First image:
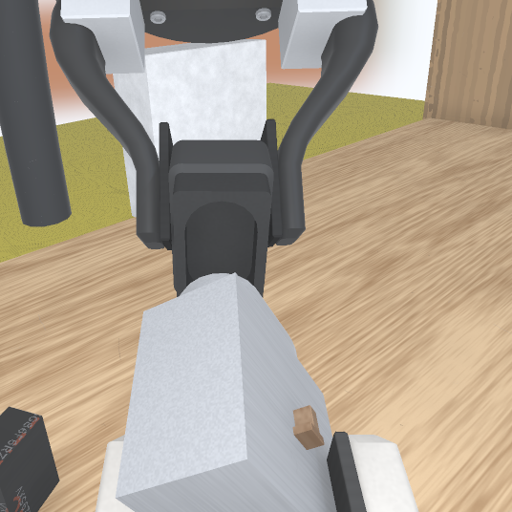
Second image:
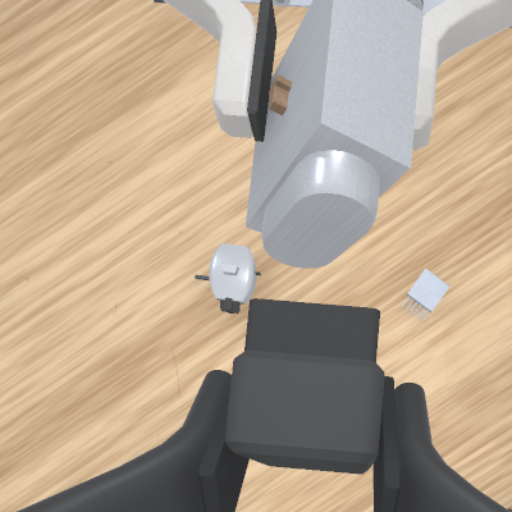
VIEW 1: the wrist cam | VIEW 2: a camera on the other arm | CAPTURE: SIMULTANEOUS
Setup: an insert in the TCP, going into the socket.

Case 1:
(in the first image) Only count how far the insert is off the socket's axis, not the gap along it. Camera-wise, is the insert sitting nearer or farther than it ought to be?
farther
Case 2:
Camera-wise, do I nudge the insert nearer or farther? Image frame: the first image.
nearer
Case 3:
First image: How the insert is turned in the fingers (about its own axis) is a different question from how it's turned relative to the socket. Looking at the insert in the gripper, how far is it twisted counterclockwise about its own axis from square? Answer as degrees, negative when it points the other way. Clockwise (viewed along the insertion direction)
30
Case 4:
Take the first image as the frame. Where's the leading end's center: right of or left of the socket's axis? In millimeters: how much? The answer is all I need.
3.0 mm right
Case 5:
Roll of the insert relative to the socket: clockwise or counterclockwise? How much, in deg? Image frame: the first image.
30° counterclockwise
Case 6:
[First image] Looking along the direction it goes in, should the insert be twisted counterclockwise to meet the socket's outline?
No.
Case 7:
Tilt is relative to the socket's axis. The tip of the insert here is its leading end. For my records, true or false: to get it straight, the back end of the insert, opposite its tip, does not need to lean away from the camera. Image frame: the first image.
True
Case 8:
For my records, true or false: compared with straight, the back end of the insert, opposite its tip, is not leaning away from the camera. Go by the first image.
False
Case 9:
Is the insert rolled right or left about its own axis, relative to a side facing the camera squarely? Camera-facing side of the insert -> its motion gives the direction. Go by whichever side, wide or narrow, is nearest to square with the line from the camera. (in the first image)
Left
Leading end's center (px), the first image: x=238, y=326
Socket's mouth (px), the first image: x=220, y=259
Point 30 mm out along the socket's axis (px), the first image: x=223, y=364
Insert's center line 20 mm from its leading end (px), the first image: x=244, y=420
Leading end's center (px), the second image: x=315, y=235
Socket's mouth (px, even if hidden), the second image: x=321, y=338
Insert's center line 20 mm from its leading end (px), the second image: x=324, y=140
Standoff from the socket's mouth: 20.2 mm
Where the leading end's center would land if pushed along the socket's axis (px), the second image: x=305, y=338
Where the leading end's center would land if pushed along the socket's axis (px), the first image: x=234, y=261
